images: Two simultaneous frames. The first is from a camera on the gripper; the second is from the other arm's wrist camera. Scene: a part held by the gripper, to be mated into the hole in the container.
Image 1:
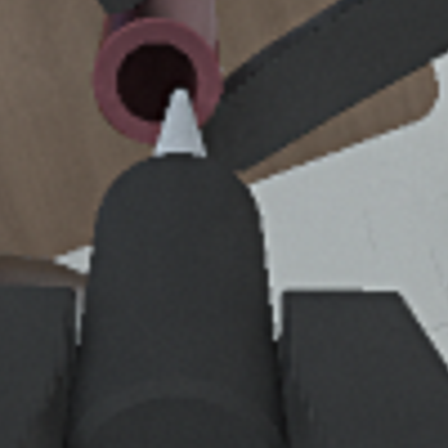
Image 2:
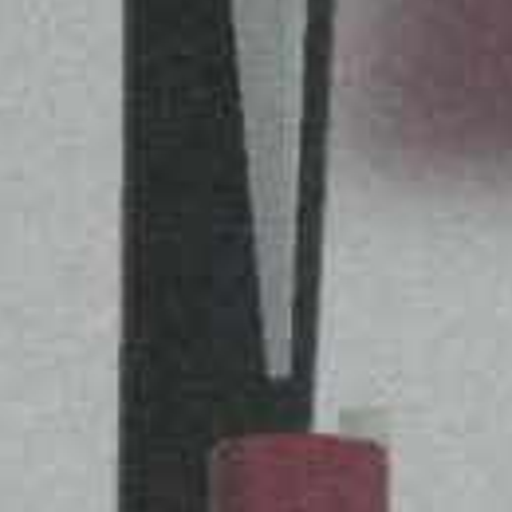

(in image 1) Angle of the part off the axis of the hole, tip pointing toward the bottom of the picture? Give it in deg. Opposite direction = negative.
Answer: -1
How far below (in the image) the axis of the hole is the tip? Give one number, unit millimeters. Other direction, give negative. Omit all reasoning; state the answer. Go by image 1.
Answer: 0
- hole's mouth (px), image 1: [157, 82]
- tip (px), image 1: [180, 96]
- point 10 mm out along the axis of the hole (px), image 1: [156, 100]
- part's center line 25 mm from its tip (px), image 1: [179, 151]
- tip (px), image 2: [278, 377]
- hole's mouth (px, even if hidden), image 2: [300, 449]
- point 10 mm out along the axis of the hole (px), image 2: [299, 343]
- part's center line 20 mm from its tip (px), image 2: [273, 166]
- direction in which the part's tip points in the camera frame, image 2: [0.03, 0.99, -0.11]
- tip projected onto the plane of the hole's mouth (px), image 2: [278, 444]
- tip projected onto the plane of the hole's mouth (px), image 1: [180, 85]
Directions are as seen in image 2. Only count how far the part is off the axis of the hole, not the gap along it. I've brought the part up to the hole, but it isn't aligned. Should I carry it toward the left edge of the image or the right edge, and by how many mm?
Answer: The right edge, 2 mm
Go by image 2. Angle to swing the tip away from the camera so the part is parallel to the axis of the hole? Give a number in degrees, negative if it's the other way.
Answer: 1
